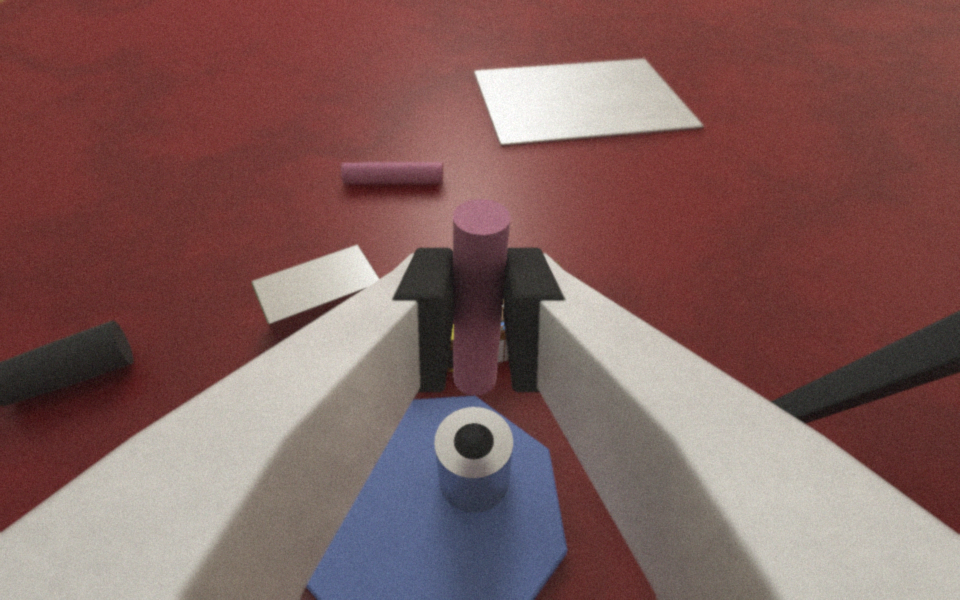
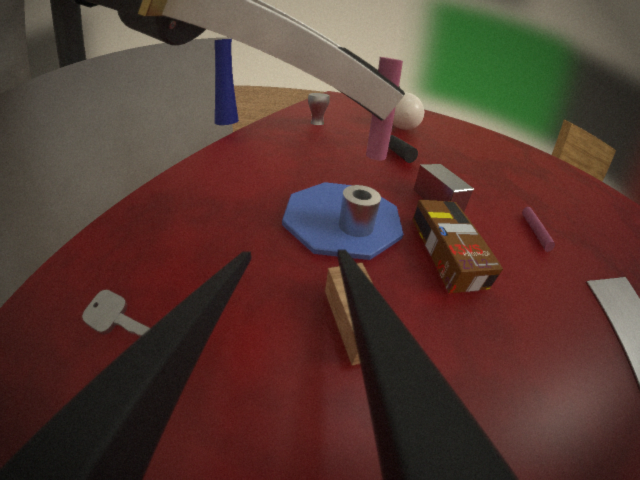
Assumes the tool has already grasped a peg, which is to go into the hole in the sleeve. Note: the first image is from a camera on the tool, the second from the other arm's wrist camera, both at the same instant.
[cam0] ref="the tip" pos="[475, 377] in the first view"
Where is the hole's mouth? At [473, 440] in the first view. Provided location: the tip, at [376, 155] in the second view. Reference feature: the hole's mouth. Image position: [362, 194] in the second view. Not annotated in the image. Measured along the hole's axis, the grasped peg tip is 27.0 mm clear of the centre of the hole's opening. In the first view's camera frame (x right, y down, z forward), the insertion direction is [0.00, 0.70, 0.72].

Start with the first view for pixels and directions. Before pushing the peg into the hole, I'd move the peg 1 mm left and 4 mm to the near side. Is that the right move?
Yes. It's already straight, so go ahead.
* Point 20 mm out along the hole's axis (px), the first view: [473, 404]
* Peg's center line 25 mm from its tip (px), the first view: [477, 316]
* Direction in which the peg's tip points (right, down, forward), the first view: [-0.03, 0.70, 0.72]
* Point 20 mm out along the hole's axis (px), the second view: [367, 165]
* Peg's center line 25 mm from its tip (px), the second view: [383, 113]
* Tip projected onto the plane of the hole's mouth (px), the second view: [368, 196]
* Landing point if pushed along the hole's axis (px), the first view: [475, 429]
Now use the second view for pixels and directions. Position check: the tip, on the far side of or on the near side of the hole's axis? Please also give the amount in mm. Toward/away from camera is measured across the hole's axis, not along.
0 mm
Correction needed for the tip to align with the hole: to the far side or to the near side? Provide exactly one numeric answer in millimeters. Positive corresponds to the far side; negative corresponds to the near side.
0
